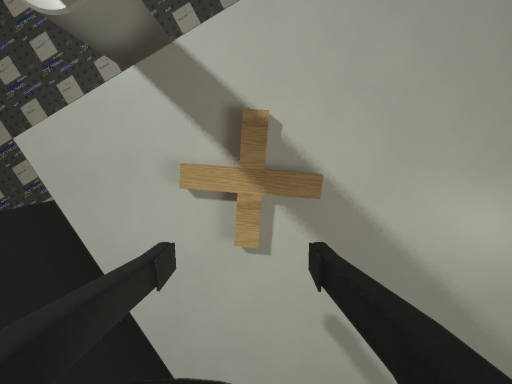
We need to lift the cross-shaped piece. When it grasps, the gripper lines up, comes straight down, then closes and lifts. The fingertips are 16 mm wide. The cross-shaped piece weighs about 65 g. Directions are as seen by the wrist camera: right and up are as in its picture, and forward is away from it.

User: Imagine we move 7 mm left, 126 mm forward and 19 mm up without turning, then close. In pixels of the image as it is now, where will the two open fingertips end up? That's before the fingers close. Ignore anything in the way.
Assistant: (208, 207) and (277, 207)

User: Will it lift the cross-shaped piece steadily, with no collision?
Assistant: Yes

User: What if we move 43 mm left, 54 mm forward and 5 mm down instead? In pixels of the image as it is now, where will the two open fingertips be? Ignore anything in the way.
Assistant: (144, 243) and (239, 243)

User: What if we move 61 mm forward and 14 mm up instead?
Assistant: (200, 219) and (292, 218)

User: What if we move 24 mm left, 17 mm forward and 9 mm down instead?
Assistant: (147, 262) and (264, 262)

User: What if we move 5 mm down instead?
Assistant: (175, 264) and (308, 264)
